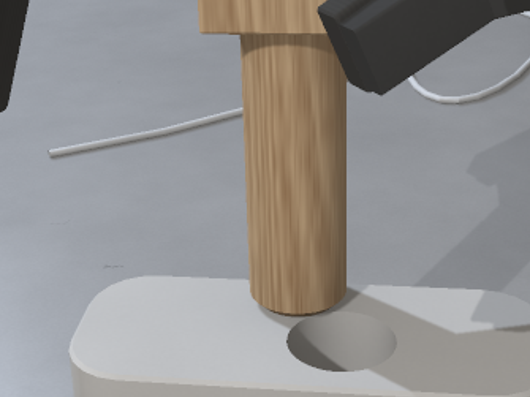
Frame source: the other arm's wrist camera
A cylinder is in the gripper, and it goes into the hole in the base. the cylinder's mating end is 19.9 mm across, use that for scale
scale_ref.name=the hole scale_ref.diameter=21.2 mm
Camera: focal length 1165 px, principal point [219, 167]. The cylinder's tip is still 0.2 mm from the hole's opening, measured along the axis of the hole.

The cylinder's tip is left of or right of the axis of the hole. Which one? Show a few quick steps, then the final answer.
Tip at [298, 296], hole at [341, 340]
Gap along the axis ≈ 0.2 mm
Pushed straight in, it lands at [298, 297]
Its miss has a component of 42.6 px left
Scale that way ≈ 5.01 px/mm
Offset = 42.6 / 5.01 = 8.5 mm
Answer: Left
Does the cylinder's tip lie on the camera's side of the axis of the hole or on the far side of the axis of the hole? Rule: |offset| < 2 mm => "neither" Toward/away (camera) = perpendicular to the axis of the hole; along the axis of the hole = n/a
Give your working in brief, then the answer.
Tip at [298, 296], hole at [341, 340]
Gap along the axis ≈ 0.2 mm
Pushed straight in, it lands at [298, 297]
Its miss has a component of 43.2 px away from the camera
Scale that way ≈ 2.67 px/mm
Offset = 43.2 / 2.67 = 16.2 mm
Answer: Far side
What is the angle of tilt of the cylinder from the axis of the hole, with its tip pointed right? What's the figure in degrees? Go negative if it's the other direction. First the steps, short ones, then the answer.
Tip at [298, 296]
50 mm back along its center line: [293, 68]
If it were straight, that would be at [293, 68]
The difference has a component of 0.0 px left
At about 5.3 px/mm, that's 0.0 / 5.3 = 0.0 mm
Its rear end leans asin(0.0 / 50) = 0° that way
Answer: 0
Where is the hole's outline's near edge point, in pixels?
[342, 371]
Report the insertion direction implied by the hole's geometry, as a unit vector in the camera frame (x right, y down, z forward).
[0.04, 0.91, 0.41]
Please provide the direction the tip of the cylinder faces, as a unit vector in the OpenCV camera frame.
[0.04, 0.91, 0.41]
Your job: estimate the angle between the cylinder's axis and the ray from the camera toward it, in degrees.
59 degrees
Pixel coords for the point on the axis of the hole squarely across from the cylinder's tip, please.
[341, 339]
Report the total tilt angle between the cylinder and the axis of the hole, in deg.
0 degrees
